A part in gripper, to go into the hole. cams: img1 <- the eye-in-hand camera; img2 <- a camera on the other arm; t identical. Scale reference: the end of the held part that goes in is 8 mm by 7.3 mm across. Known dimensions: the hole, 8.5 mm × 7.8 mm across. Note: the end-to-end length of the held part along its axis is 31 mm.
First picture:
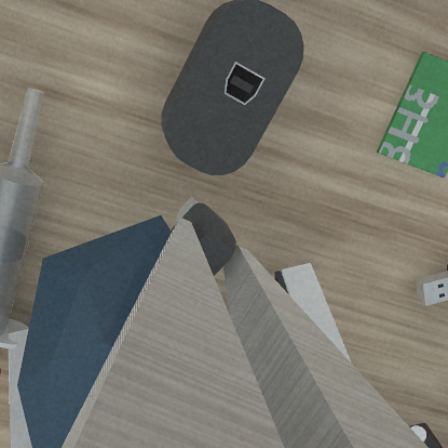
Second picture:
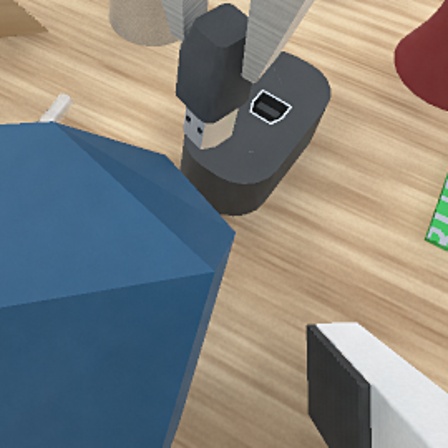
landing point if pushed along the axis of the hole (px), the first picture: [183, 191]
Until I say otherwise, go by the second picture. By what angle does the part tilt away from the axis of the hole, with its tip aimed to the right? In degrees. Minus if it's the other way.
0
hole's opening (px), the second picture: [268, 108]
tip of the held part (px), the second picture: [205, 132]
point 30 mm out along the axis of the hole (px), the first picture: [264, 98]
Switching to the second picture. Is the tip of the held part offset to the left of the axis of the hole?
yes
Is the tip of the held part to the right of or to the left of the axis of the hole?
left
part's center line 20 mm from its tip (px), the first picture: [203, 240]
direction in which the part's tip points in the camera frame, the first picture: [-0.11, -0.37, 0.92]
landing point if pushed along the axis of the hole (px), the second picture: [194, 192]
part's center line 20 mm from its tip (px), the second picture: [217, 67]
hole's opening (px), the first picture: [242, 84]
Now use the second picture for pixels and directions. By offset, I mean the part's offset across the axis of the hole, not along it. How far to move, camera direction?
31.0 mm away from the camera.
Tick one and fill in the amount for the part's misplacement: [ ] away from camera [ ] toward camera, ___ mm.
Toward camera, 31.0 mm
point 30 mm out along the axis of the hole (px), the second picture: [294, 27]
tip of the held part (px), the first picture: [193, 216]
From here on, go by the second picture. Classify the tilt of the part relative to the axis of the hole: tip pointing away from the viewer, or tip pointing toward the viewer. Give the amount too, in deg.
0 degrees
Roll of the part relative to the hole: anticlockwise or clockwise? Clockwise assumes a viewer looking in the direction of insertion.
clockwise
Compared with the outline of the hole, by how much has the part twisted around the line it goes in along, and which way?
Clockwise, 14°.
